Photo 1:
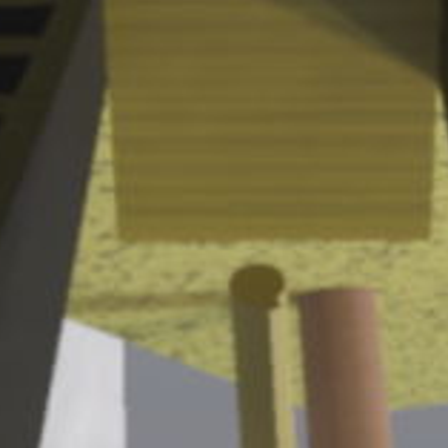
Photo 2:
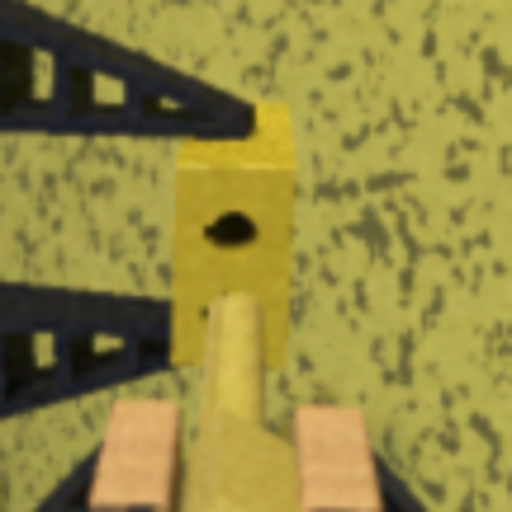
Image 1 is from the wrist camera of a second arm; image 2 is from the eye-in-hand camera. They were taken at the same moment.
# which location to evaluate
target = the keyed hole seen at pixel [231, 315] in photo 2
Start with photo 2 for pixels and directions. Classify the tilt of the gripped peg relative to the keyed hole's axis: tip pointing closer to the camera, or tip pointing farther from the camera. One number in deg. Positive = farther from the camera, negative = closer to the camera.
2
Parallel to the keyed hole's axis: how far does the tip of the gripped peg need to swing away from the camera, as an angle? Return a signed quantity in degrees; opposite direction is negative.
-2
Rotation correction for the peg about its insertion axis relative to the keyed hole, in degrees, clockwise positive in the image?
-30
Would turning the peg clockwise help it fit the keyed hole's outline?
No.
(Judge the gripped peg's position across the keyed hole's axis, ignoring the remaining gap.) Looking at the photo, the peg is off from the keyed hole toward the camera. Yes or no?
Yes
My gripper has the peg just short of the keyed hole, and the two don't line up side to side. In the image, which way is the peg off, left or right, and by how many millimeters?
Right, 1.3 mm
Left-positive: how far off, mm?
-1.3 mm
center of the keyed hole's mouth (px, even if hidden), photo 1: (204, 182)
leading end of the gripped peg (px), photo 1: (257, 283)
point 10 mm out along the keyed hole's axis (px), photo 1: (206, 249)
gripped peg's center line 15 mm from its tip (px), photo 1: (263, 376)
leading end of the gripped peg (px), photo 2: (239, 314)
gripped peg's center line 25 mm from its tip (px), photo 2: (238, 367)
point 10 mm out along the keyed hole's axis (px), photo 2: (230, 335)
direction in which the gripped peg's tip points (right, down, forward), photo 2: [-0.09, -0.37, 0.92]
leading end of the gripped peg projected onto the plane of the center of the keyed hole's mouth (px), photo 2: (240, 281)
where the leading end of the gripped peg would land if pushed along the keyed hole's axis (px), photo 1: (255, 174)
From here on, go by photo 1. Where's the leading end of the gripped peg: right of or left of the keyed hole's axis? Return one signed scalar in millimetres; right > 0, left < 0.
6.1
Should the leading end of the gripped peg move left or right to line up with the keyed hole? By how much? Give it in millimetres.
6.1 mm left
